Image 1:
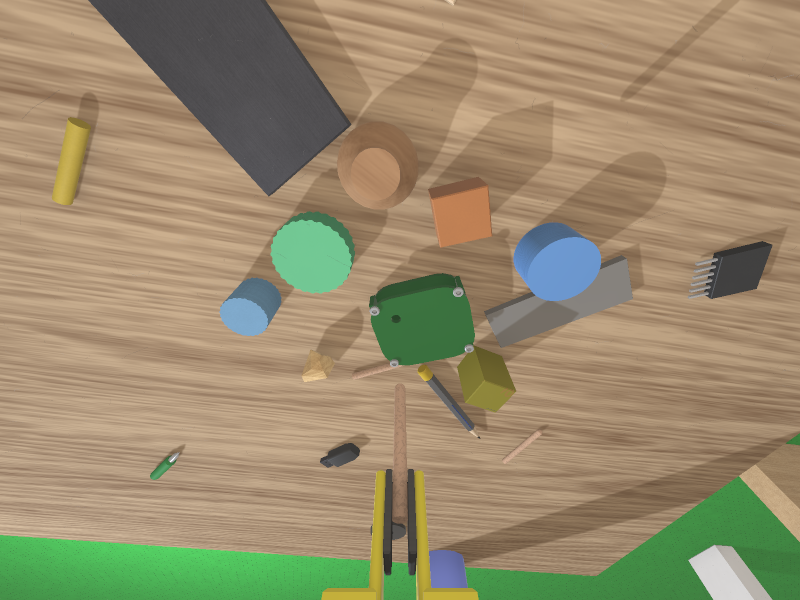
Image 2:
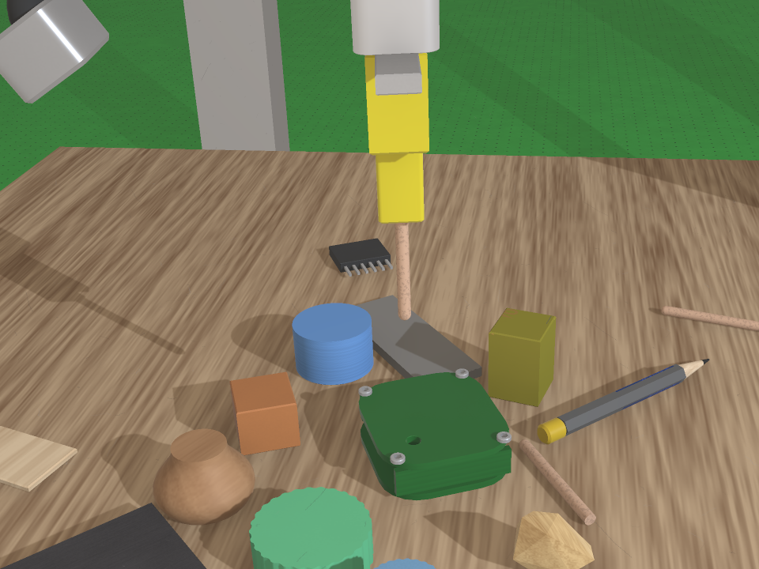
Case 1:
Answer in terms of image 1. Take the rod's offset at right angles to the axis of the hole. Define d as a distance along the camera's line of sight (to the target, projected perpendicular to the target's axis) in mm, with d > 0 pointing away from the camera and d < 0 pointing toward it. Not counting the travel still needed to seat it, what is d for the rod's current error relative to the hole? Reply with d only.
-2
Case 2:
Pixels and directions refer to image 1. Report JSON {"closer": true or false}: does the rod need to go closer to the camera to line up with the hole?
{"closer": false}
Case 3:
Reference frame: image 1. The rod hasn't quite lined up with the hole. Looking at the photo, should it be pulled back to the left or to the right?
It should be pulled back to the left.
